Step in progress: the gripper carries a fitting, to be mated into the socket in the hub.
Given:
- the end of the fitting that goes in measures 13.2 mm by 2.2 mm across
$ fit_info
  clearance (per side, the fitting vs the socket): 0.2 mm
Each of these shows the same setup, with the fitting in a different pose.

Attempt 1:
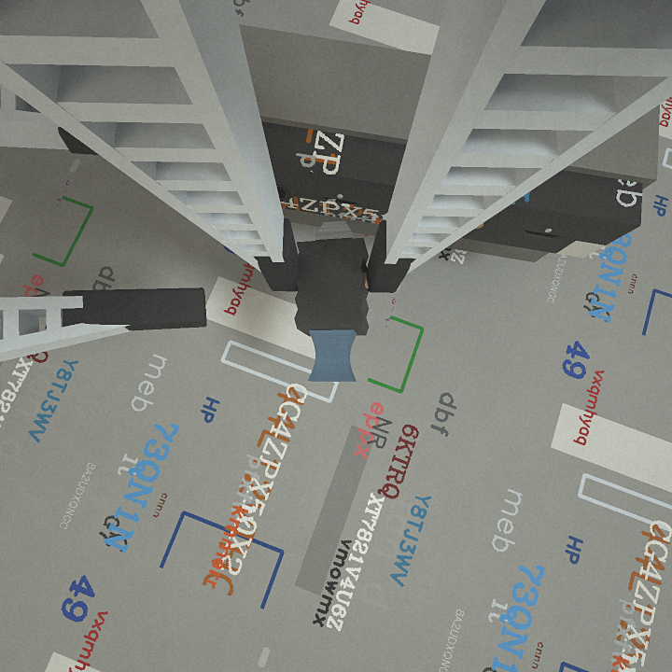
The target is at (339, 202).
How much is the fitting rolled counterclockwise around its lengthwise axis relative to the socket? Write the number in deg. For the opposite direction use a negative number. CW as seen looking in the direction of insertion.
11
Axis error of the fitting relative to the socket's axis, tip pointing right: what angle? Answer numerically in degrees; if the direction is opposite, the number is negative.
-9
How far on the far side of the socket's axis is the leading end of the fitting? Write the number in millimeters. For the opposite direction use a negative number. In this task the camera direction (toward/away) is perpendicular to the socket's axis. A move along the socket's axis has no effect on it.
-5.2
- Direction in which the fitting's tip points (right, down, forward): [0.01, -0.99, 0.15]

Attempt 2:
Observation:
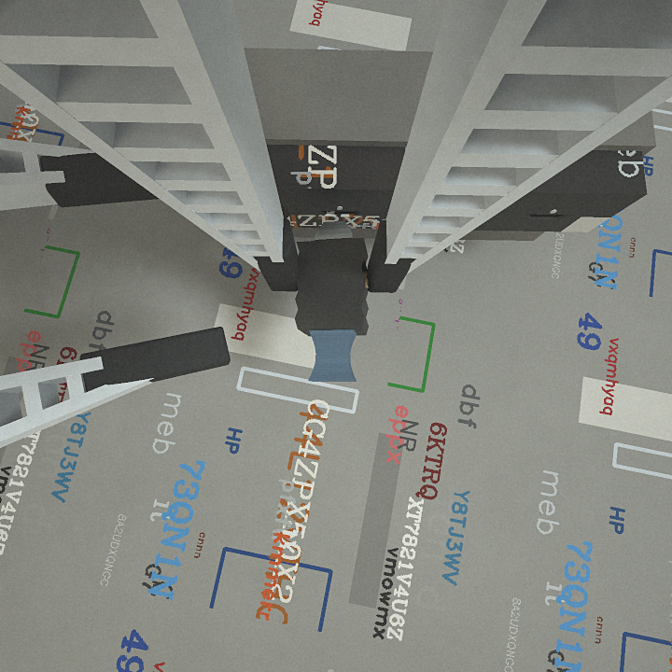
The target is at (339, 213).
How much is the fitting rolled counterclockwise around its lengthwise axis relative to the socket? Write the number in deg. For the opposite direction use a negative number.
10
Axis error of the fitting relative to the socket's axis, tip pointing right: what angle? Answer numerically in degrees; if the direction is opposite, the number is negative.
0
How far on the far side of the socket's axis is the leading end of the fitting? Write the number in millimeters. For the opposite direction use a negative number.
-2.6
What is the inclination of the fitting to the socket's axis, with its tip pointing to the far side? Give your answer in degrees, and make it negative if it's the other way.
0
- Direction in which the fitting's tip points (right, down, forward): [0.01, -0.99, 0.15]

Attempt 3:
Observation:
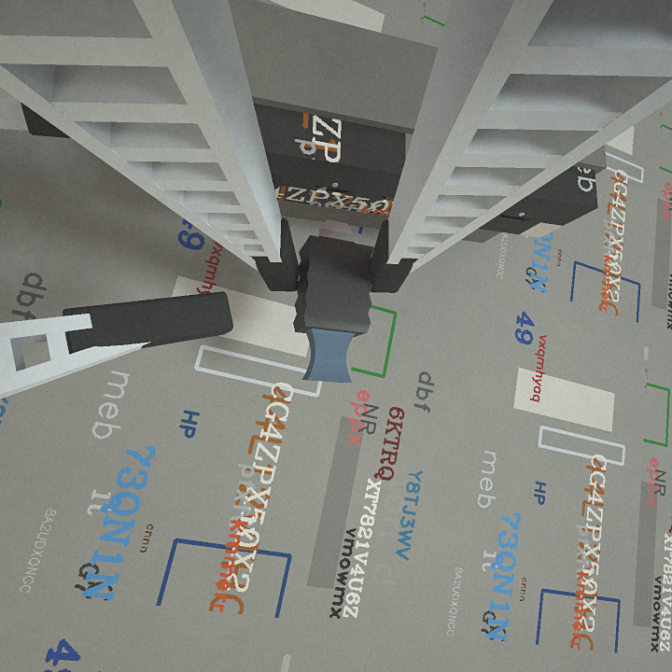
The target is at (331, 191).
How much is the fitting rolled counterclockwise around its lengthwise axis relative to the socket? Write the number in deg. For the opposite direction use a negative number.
-4
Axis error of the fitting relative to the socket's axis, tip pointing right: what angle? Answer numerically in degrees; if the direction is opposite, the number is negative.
2
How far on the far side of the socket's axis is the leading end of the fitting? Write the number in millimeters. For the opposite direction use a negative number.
-0.3
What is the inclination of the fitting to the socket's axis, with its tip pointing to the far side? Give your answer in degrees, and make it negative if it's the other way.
-1
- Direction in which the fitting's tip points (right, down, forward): [0.06, -0.99, 0.14]

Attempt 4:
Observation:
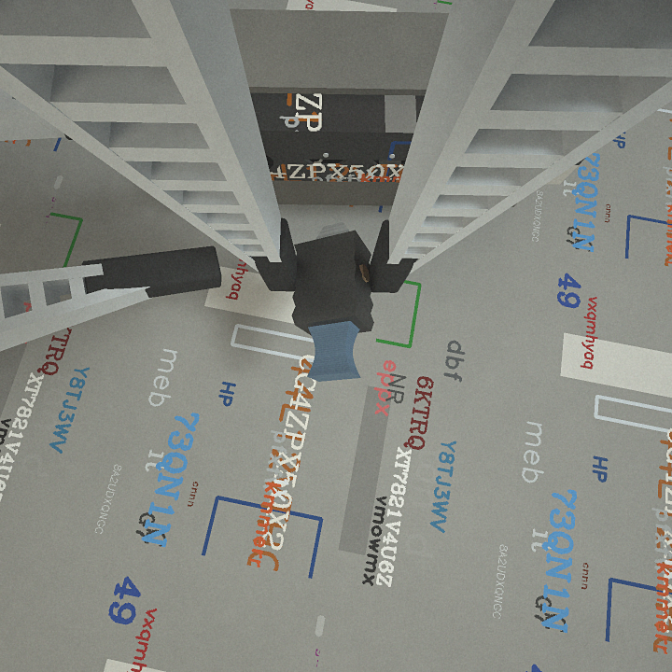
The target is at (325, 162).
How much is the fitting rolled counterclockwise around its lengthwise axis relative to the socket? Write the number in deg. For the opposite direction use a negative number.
24
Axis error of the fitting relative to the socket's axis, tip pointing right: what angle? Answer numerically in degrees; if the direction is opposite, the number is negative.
0
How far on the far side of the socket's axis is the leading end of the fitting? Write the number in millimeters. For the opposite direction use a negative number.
-5.2
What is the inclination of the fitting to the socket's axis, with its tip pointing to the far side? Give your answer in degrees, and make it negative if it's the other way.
7
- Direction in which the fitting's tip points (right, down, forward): [0.00, -0.95, 0.31]

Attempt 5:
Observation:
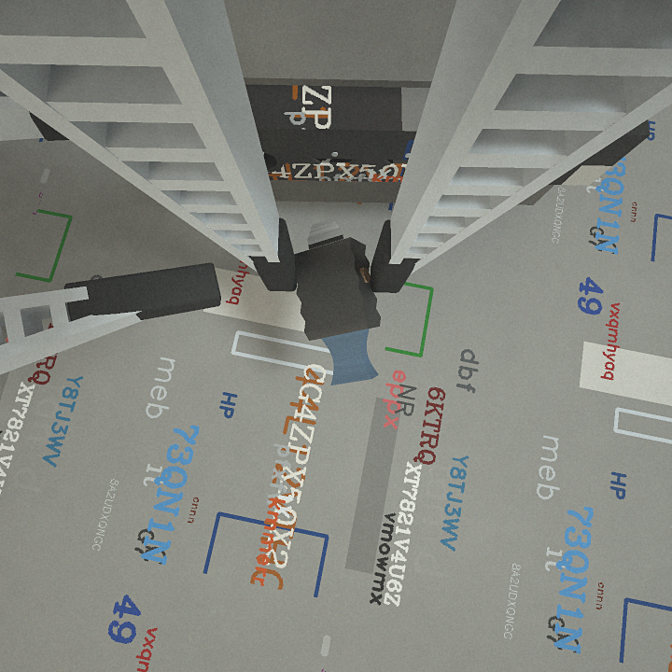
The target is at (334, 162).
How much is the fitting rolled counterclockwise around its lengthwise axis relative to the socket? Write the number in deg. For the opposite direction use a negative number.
23
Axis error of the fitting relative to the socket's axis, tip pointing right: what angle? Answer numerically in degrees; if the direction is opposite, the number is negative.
-12
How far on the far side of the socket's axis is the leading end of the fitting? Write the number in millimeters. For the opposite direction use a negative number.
0.6
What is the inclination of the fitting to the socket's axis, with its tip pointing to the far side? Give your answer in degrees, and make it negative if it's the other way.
-8
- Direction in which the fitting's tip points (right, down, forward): [-0.20, -0.98, 0.01]

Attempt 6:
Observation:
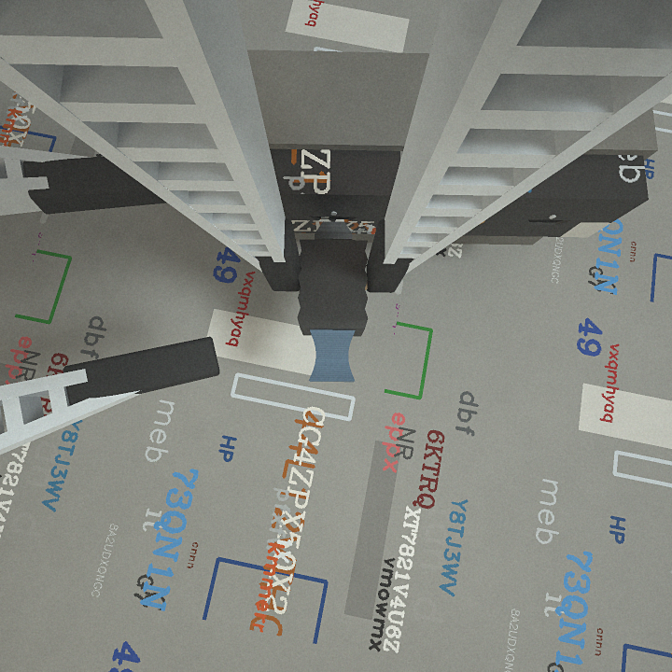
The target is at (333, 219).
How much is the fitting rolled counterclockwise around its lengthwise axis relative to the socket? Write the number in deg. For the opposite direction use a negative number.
0
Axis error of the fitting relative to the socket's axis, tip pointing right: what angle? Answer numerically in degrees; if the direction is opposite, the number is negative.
0
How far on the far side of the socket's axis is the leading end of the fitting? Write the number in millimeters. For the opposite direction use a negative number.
0.0
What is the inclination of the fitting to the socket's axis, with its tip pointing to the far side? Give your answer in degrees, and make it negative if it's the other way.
0
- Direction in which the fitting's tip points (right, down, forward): [0.01, -0.99, 0.15]

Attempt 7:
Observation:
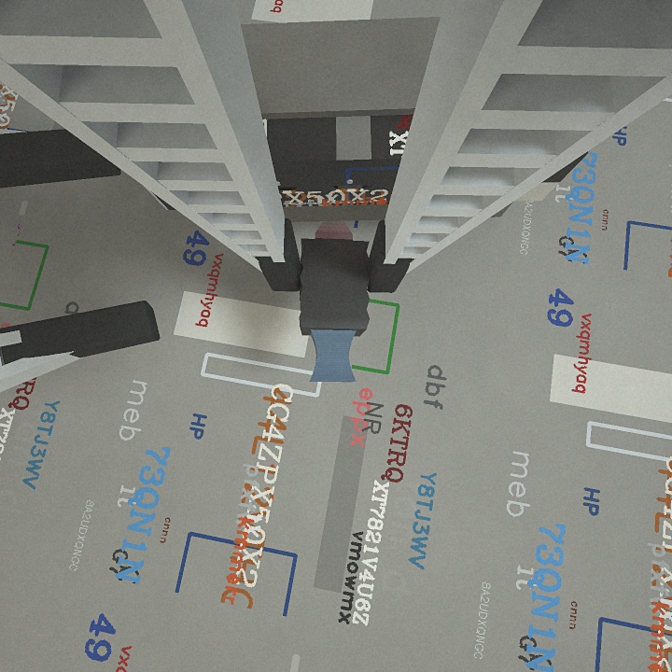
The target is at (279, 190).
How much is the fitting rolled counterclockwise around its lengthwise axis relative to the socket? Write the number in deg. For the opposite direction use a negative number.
-6
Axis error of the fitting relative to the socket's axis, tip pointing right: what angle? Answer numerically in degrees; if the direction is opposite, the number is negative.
1
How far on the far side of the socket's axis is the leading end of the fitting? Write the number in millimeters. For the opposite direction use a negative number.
-1.8
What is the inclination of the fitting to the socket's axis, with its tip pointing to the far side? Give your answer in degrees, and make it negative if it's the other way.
0
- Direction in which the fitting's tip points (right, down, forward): [0.01, -0.99, 0.15]
